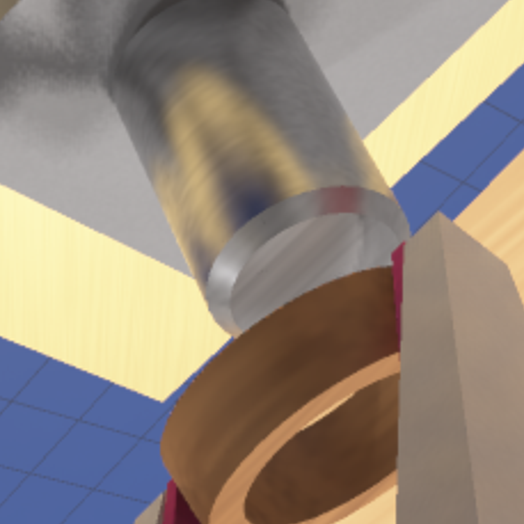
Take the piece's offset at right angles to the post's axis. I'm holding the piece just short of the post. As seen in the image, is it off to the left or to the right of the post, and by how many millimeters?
To the left, 5.8 mm

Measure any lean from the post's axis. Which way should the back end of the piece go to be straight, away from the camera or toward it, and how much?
Toward the camera, 14 degrees.

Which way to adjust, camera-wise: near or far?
Far.

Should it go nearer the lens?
No

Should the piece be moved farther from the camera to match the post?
Yes

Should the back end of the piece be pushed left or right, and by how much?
Left, 8°
